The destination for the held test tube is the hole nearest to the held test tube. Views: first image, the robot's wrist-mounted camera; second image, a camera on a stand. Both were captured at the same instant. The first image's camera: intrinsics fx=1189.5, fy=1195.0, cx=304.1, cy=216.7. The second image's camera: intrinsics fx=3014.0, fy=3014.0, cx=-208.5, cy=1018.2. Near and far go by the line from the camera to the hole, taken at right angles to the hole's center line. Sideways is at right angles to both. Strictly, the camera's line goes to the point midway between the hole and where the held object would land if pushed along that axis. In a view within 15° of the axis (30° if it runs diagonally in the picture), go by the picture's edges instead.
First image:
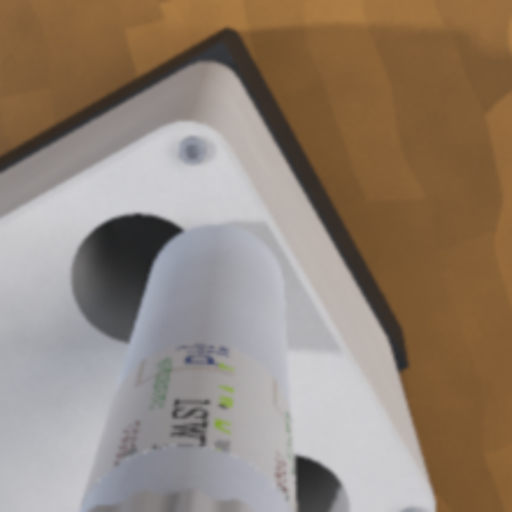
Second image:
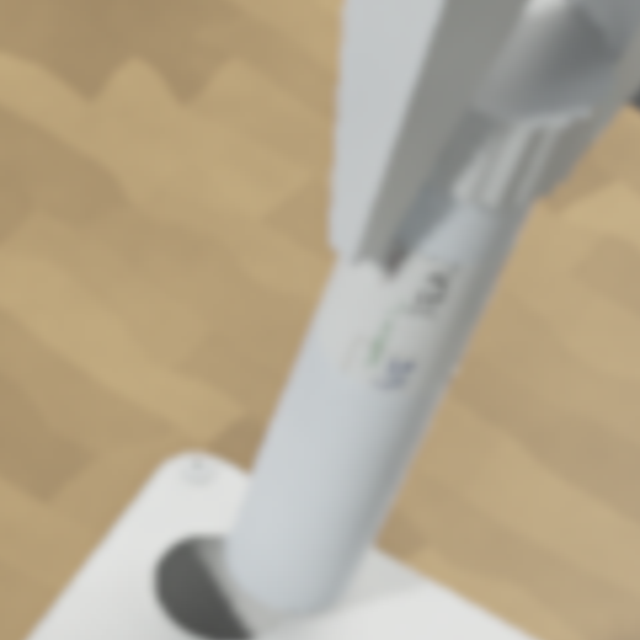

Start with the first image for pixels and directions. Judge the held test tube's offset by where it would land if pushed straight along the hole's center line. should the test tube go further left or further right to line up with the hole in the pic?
further left
